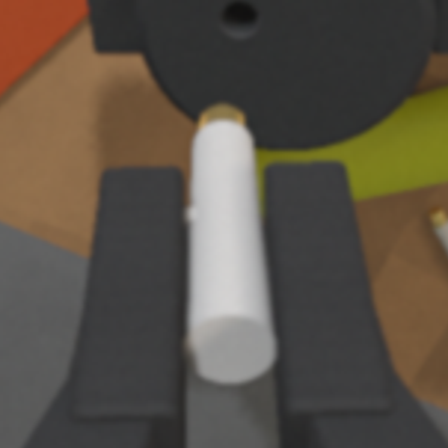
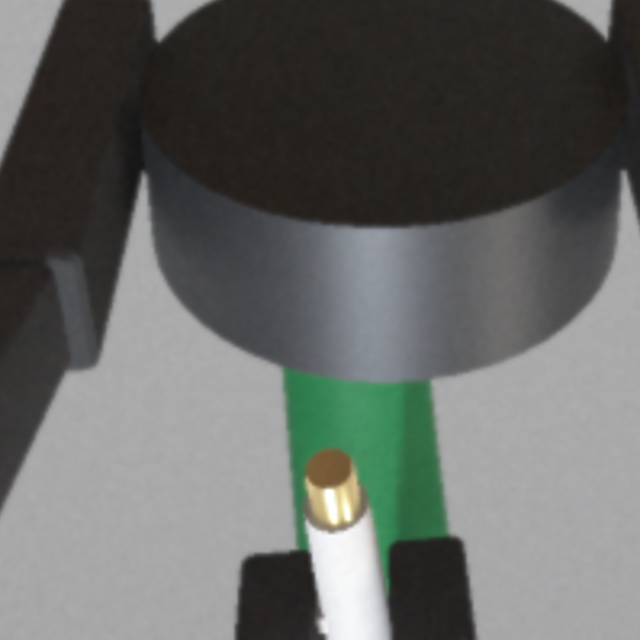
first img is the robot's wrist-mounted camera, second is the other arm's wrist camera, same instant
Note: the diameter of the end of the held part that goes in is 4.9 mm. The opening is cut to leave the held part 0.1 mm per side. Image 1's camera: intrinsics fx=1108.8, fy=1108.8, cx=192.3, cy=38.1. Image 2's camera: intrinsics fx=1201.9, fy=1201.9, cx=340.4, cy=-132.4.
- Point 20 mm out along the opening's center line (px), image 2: (325, 407)
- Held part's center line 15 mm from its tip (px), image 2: (349, 574)
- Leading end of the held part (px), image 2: (329, 468)
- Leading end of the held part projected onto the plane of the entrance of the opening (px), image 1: (240, 14)
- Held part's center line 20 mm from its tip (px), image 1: (226, 233)
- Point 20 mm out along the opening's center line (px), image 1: (226, 94)
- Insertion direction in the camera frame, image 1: [0.11, -0.47, 0.88]
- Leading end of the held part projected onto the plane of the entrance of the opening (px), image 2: (320, 242)
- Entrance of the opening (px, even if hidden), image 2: (319, 237)
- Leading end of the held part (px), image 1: (222, 122)

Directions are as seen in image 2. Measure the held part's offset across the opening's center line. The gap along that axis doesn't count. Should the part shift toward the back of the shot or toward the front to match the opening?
Toward the back

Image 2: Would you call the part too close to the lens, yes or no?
Yes

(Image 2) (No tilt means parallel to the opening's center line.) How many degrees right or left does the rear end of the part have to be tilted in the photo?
6° left.

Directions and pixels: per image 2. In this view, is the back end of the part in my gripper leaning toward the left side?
No
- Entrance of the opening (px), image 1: (239, 19)
